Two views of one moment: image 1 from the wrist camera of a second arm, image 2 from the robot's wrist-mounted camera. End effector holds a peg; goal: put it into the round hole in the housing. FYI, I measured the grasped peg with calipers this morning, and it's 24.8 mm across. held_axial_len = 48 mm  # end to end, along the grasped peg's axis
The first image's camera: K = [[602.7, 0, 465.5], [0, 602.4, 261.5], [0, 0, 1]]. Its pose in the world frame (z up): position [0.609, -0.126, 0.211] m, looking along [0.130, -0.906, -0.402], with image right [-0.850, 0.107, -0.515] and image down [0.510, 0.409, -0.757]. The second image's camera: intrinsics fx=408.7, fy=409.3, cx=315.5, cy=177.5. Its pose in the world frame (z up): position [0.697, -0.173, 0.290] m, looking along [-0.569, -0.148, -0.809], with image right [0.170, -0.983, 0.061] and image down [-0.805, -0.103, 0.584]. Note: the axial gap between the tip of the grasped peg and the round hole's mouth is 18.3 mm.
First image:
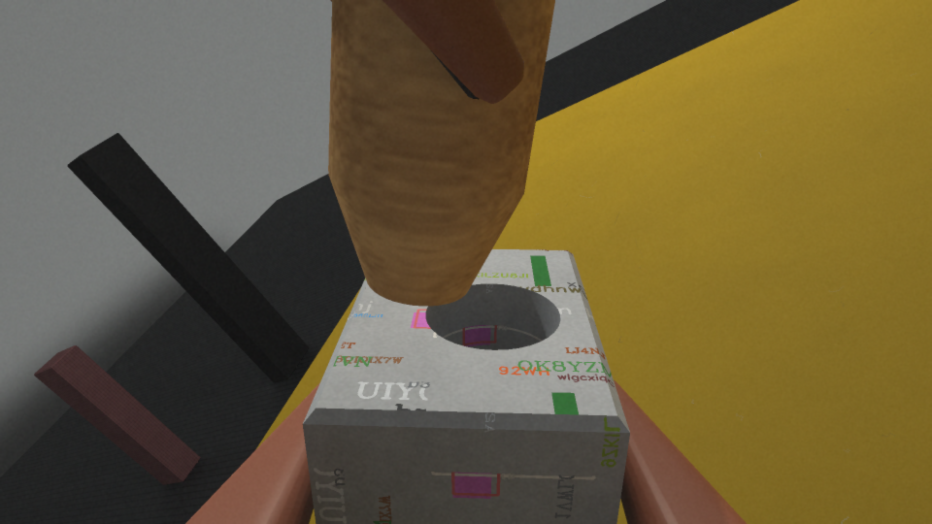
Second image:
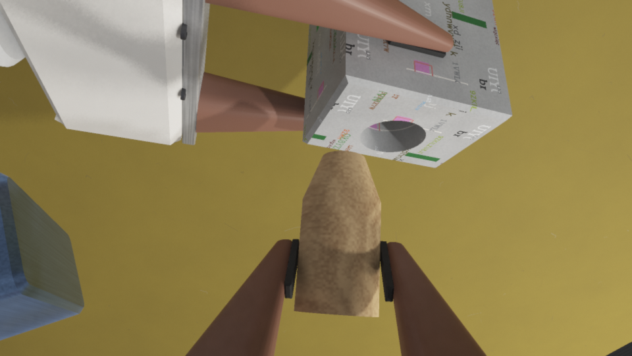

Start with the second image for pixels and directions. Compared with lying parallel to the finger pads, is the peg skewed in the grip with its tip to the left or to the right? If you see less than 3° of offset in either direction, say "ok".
ok

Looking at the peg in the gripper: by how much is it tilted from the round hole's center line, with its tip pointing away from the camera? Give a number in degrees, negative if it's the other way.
-6

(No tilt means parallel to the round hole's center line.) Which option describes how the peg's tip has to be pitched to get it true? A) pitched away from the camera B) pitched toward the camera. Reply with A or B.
A

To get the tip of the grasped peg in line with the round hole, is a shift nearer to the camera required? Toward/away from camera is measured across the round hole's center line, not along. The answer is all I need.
No

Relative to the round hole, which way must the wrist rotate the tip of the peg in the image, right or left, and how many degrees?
Left, 2 degrees
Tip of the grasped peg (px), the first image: (418, 281)
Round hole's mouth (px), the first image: (492, 313)
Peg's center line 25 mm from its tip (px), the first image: (435, 96)
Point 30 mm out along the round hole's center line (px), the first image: (496, 154)
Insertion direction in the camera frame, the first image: [0.00, 0.91, 0.41]
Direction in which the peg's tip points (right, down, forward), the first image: [-0.11, 0.91, 0.41]
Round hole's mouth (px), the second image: (392, 137)
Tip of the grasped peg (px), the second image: (343, 158)
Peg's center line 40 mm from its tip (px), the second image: (337, 284)
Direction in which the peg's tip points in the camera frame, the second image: [0.07, -0.95, 0.29]
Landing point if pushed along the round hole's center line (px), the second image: (344, 110)
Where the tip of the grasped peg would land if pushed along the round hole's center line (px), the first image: (421, 391)

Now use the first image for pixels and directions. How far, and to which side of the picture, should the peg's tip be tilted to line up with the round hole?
6° to the right

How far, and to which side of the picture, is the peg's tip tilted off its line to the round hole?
6° to the left

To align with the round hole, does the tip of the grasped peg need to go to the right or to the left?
Right

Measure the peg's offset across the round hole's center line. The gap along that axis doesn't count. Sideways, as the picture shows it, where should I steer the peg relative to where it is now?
Further right
